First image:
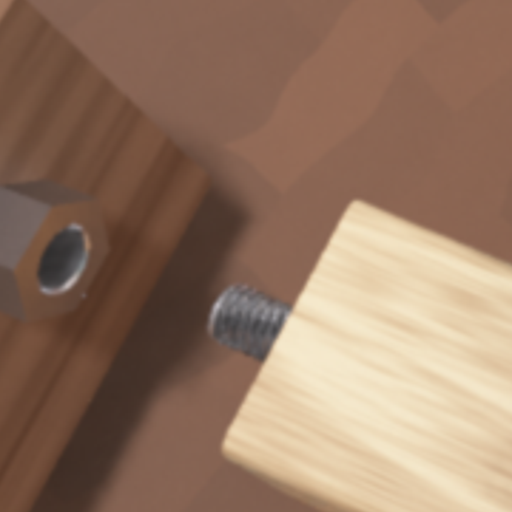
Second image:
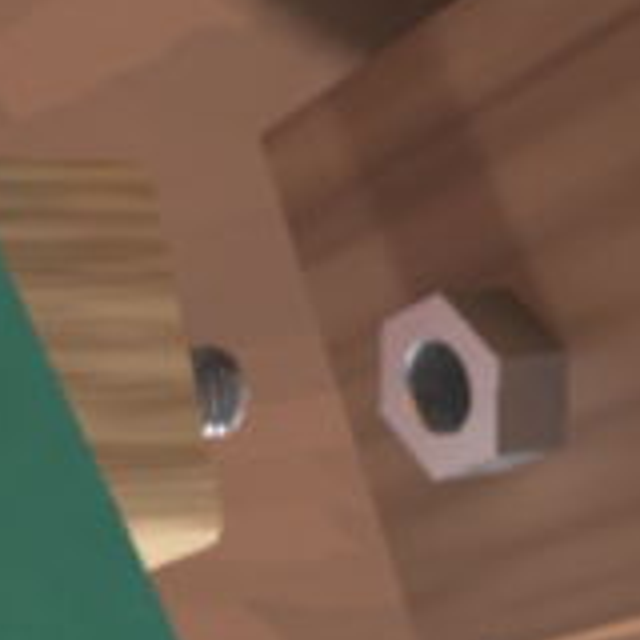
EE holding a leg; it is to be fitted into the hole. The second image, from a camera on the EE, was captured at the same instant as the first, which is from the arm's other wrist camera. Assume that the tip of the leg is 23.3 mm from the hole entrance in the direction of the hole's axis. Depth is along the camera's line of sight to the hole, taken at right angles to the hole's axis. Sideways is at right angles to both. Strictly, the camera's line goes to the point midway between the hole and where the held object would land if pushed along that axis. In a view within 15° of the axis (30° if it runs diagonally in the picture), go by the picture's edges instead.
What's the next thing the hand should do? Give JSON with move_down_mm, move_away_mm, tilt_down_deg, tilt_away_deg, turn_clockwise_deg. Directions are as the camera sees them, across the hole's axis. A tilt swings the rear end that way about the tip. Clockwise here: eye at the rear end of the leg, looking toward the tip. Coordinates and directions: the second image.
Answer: {"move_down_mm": 2.1, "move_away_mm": -2.3, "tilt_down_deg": 5, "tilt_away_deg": 0, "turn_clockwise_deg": 0}
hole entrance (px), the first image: (63, 259)
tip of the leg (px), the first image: (226, 311)
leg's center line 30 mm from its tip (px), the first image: (437, 404)
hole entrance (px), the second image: (437, 386)
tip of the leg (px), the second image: (221, 390)
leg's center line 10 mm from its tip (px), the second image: (130, 390)
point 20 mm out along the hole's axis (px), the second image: (269, 408)
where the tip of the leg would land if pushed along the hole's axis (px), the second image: (416, 366)
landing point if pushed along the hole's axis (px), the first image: (80, 253)
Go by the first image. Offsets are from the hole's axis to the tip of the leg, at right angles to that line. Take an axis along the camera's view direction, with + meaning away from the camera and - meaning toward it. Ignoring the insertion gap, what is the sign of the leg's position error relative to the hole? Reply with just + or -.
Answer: +
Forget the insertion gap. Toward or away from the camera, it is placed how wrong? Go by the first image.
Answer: Too far away from the camera
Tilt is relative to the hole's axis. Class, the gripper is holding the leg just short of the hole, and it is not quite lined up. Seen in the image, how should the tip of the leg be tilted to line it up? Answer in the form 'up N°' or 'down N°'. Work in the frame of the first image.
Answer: down 2°
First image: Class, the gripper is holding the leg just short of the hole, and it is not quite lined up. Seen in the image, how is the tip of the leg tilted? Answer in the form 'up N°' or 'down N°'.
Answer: up 2°
